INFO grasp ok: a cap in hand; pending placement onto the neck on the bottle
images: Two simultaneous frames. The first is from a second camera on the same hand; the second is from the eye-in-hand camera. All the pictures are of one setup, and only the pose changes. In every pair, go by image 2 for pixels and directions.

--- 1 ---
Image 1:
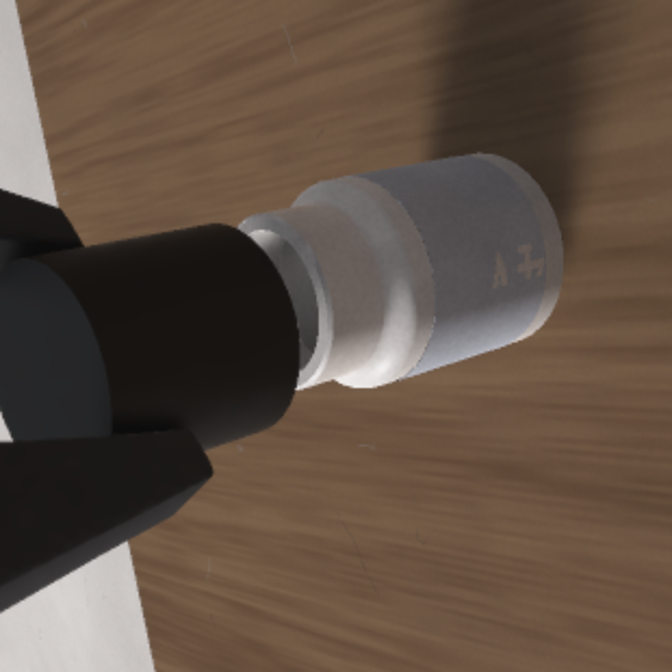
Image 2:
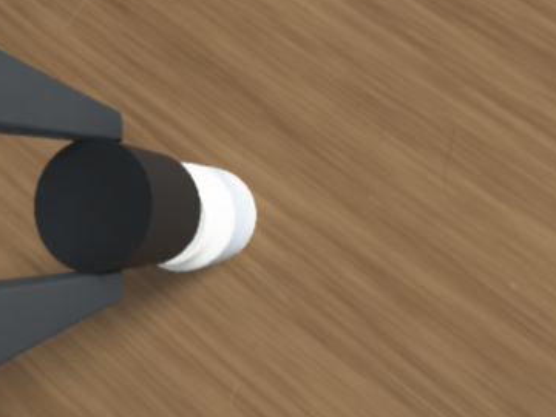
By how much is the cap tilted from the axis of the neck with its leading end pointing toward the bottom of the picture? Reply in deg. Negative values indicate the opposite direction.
2
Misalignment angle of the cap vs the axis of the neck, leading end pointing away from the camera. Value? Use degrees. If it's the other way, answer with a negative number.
-3

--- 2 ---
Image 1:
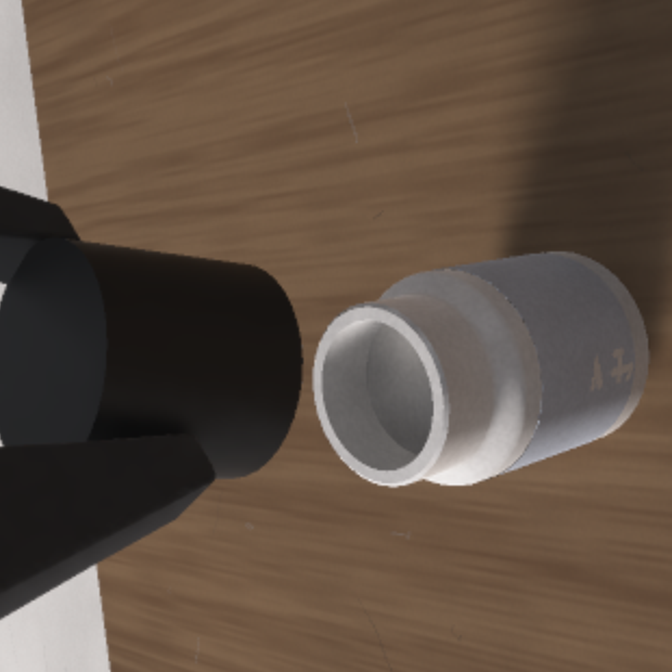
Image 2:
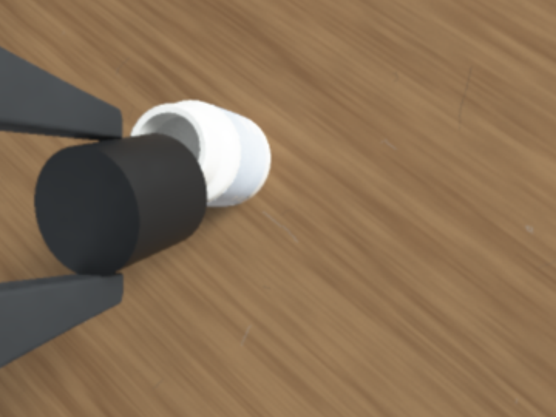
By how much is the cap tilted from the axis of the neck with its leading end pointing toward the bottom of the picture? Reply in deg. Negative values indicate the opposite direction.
-12
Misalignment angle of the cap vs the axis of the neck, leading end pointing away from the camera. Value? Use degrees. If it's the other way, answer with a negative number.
-5

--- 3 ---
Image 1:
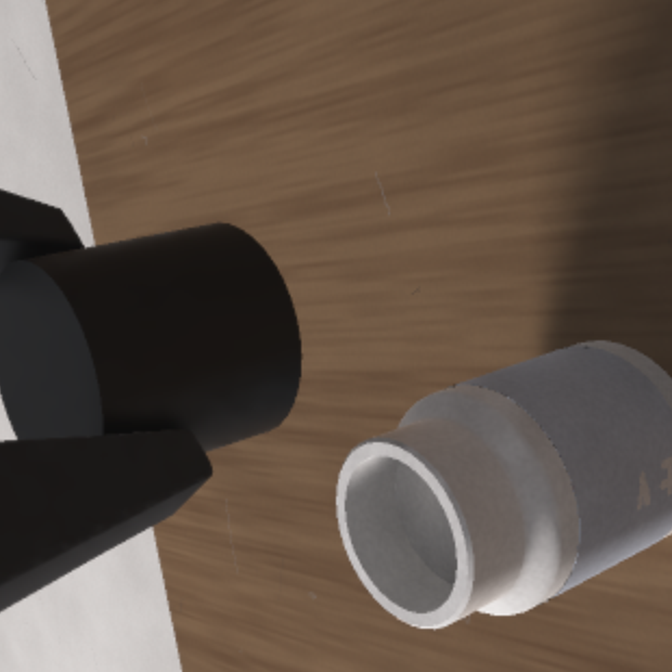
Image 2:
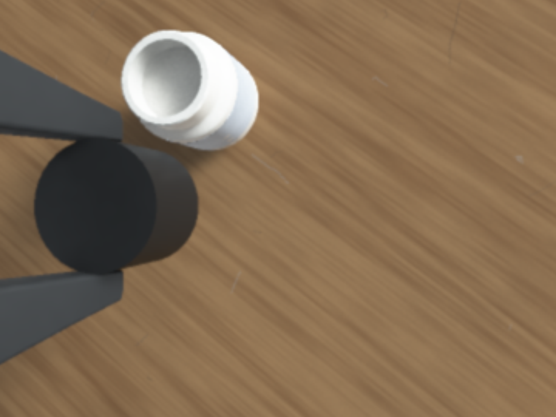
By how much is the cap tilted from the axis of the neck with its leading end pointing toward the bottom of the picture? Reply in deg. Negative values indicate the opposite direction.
0
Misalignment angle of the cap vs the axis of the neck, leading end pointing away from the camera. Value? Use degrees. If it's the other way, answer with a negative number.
0

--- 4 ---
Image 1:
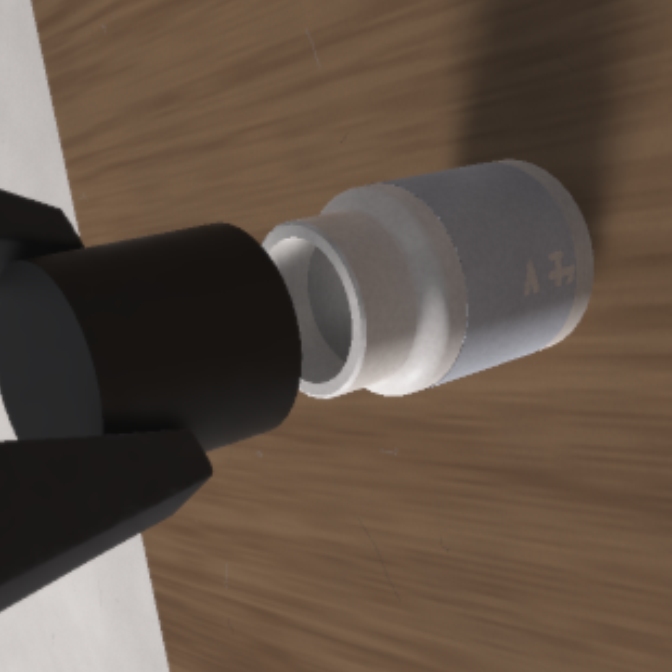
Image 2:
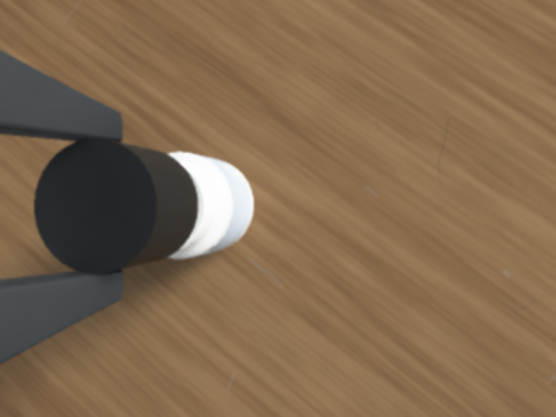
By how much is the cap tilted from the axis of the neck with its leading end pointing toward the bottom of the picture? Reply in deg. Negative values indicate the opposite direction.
0
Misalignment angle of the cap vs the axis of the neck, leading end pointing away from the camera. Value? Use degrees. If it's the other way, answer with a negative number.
0
